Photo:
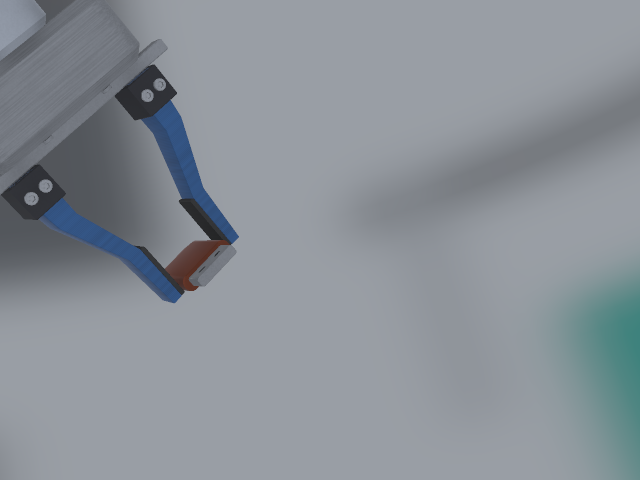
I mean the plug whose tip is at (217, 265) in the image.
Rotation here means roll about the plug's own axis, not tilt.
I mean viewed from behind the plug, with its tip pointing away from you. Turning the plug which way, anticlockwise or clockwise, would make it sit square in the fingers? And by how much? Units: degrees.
0°
